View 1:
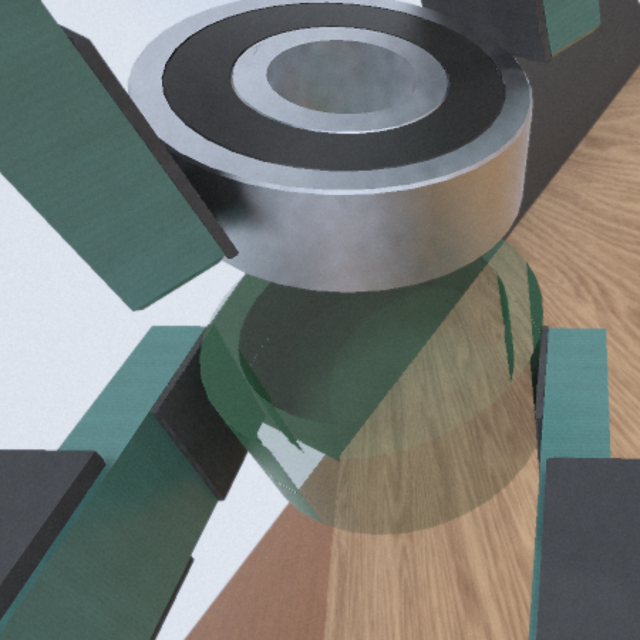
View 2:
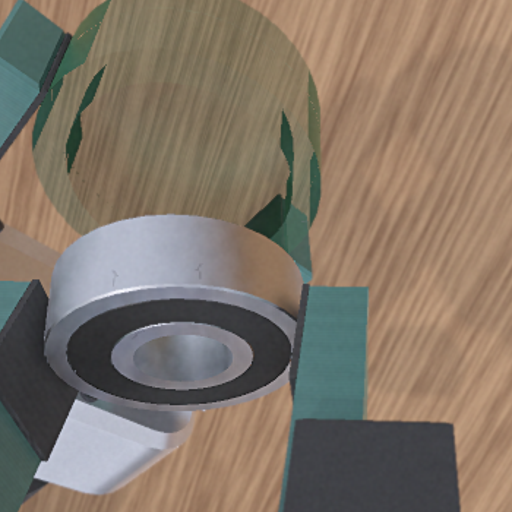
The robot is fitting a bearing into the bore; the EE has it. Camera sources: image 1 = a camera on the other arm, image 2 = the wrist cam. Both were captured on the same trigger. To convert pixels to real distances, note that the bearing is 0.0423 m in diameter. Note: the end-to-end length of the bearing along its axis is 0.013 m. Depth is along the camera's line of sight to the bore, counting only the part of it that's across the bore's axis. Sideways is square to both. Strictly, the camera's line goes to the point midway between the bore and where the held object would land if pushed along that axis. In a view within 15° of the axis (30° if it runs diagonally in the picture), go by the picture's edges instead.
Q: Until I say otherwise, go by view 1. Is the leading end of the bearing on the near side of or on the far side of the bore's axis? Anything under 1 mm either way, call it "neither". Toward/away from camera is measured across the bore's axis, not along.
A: Near side
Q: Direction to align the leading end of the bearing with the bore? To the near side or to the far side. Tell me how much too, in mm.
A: Far side, 2.3 mm
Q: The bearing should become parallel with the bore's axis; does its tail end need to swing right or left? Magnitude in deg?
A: Left, 8 deg
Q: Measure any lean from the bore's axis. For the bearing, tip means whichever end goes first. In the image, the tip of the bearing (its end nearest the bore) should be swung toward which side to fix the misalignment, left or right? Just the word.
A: right
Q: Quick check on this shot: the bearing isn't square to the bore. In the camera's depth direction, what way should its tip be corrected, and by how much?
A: Toward the camera, 5°
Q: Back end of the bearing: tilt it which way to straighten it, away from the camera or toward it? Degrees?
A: Away from the camera, 5°
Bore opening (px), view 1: (376, 315)
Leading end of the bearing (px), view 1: (357, 174)
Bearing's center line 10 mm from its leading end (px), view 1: (347, 98)
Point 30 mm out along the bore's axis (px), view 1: (313, 142)
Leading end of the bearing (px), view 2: (183, 296)
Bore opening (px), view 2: (182, 185)
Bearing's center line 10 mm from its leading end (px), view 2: (184, 345)
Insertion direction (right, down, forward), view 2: [-0.03, -0.80, 0.60]
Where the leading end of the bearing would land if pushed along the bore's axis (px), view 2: (200, 199)
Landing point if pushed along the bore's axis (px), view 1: (402, 317)
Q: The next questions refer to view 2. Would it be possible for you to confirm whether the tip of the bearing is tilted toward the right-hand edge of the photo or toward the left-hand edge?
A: It is tilted toward the left-hand edge.
